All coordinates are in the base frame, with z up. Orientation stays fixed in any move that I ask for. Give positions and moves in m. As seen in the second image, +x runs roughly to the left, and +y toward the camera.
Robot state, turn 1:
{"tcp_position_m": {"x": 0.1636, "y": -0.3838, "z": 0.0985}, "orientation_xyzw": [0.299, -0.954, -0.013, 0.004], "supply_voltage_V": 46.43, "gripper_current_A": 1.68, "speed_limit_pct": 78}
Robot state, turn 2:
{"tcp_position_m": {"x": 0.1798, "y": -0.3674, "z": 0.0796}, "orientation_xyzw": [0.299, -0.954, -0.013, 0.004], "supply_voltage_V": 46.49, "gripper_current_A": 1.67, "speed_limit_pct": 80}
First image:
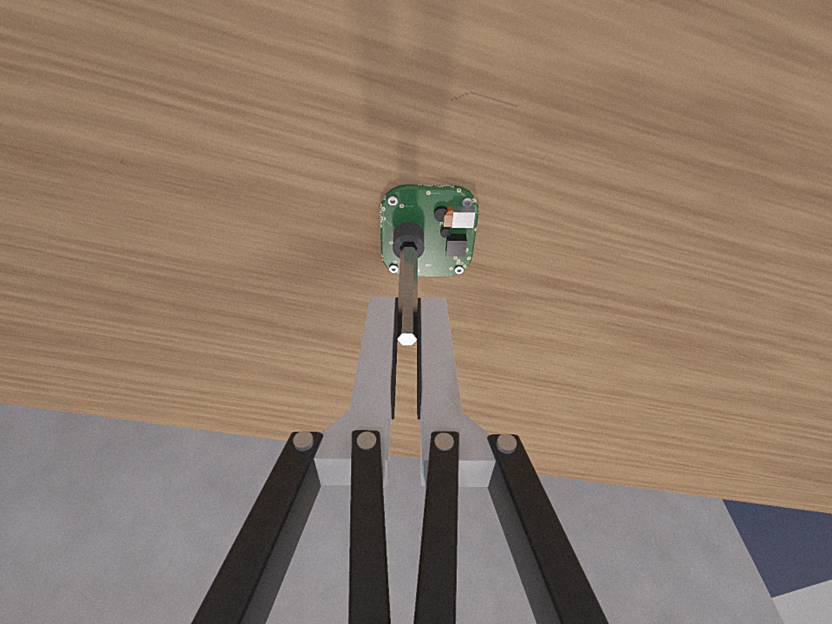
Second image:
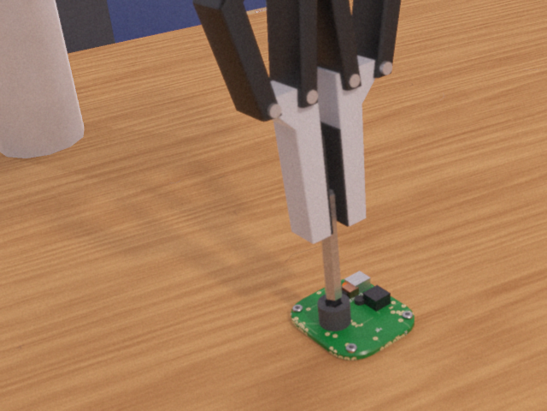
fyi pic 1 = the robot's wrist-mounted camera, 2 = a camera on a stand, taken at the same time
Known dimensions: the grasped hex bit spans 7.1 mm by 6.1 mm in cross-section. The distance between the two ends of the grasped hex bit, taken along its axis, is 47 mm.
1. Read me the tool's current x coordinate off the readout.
0.1798
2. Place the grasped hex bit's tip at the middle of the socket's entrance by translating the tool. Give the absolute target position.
{"x": 0.1800, "y": -0.3674, "z": 0.0767}
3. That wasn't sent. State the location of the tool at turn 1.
{"x": 0.1636, "y": -0.3838, "z": 0.0985}
